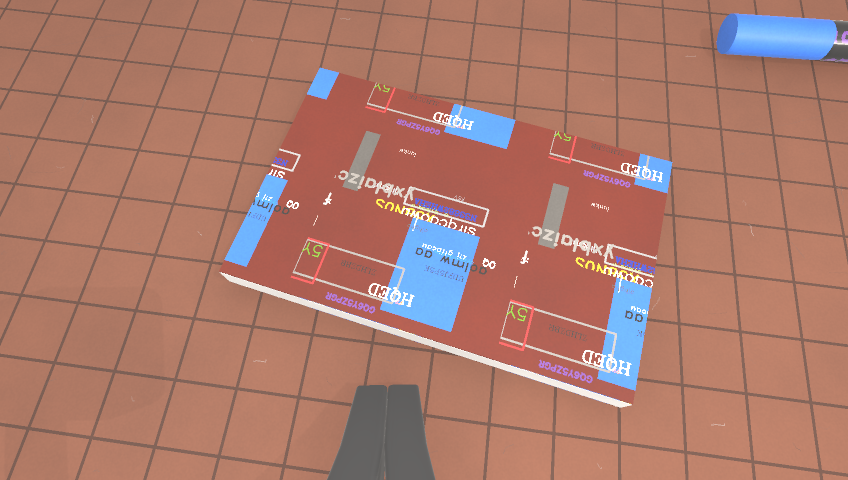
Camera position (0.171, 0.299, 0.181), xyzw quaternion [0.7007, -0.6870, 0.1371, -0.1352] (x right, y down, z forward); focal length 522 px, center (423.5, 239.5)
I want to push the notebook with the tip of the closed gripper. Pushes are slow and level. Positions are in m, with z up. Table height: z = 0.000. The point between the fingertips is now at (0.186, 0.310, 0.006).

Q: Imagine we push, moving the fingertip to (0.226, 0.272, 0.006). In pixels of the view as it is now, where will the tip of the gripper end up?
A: (501, 285)

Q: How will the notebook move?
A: It slides, and turns counterclockwise by about 20° (seen from above).
